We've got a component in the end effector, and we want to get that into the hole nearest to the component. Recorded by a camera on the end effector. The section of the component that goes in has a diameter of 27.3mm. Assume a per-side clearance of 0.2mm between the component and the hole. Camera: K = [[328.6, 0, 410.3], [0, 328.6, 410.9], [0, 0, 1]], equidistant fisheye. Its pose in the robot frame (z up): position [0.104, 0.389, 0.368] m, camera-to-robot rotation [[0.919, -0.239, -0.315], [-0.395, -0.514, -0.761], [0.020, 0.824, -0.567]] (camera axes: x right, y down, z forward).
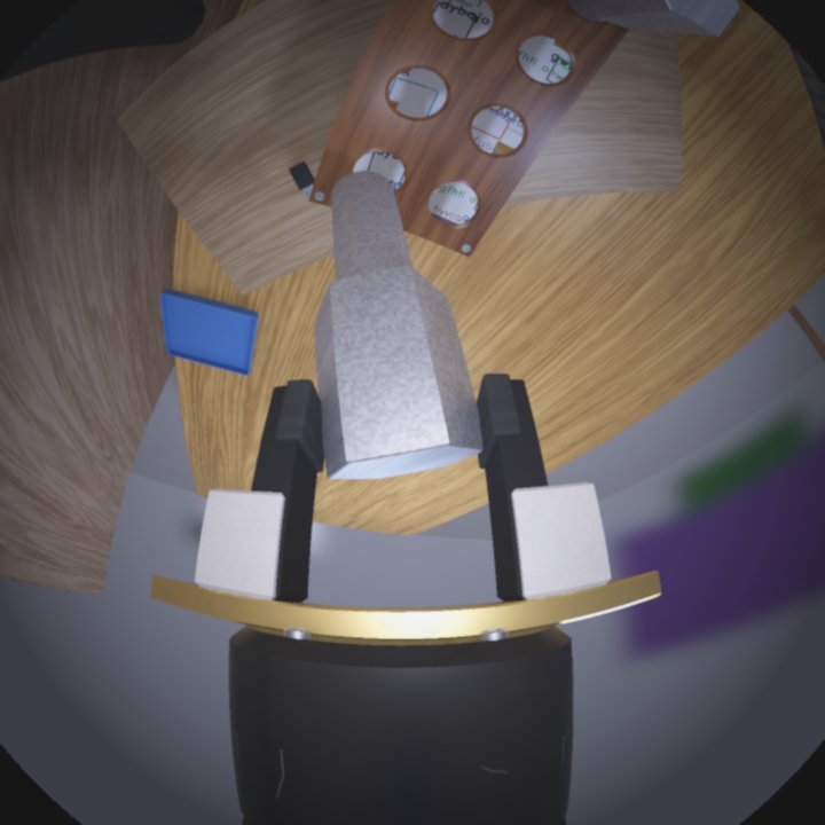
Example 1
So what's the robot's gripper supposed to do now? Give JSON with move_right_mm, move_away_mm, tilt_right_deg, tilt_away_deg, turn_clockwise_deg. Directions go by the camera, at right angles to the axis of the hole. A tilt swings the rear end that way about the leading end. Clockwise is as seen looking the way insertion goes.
{"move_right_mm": 4.4, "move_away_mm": -2.2, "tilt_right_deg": -14, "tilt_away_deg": -14, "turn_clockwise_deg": 0}

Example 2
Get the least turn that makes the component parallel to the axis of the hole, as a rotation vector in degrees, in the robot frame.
[-19, -1, 0]

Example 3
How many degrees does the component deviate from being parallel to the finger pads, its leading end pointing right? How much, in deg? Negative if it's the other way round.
-8.6

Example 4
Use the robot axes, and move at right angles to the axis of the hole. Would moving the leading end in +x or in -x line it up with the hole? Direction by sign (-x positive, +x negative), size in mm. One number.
-4.8

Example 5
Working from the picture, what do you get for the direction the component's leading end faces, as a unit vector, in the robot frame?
[-0.02, 0.33, -0.94]

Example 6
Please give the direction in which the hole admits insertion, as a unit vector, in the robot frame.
[0.00, 0.00, -1.00]
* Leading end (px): (362, 195)
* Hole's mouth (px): (378, 175)
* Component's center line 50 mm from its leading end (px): (374, 274)
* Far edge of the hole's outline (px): (371, 197)
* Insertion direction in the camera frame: [-0.02, -0.82, 0.57]
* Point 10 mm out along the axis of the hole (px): (377, 179)
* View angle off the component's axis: 34.7°
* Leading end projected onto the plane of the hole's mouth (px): (369, 176)
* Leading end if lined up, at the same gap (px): (373, 193)
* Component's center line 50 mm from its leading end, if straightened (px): (347, 242)
